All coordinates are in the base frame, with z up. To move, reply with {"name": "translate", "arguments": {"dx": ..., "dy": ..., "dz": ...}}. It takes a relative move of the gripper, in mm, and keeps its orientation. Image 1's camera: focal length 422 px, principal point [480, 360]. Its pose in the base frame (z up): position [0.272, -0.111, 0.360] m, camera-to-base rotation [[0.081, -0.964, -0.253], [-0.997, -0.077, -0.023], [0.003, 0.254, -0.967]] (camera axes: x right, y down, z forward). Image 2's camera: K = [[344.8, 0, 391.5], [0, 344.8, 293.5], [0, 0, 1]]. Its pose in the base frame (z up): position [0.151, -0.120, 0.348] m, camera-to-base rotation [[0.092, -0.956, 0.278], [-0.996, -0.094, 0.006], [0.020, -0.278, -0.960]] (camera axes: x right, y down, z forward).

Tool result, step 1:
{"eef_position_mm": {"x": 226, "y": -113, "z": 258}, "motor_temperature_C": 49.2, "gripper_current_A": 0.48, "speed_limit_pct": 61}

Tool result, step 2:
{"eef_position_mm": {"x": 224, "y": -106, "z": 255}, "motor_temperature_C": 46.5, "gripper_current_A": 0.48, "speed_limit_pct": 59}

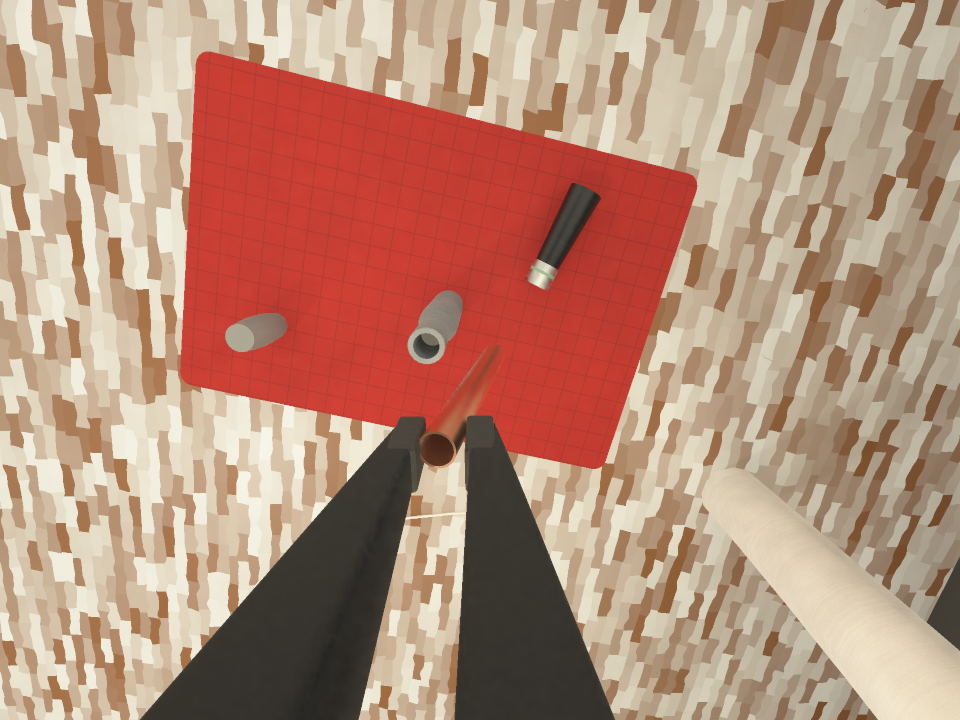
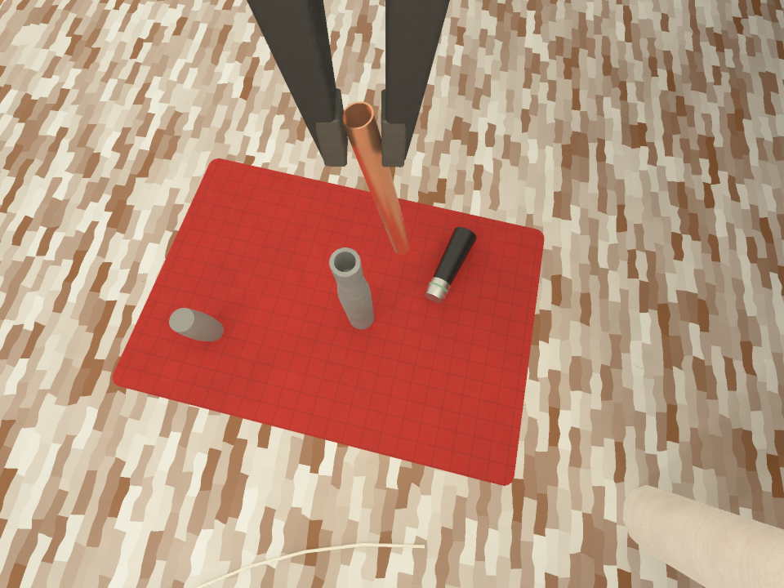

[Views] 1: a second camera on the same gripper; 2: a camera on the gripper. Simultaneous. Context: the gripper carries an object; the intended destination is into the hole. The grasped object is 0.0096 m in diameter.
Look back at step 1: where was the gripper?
{"x": 226, "y": -113, "z": 258}
